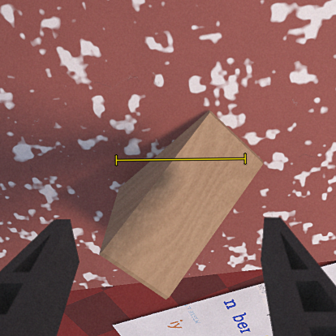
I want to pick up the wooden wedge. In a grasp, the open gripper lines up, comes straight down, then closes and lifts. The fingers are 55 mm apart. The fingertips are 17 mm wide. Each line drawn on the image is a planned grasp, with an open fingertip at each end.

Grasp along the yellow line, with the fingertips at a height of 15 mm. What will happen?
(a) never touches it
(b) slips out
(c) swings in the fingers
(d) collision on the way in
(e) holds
b
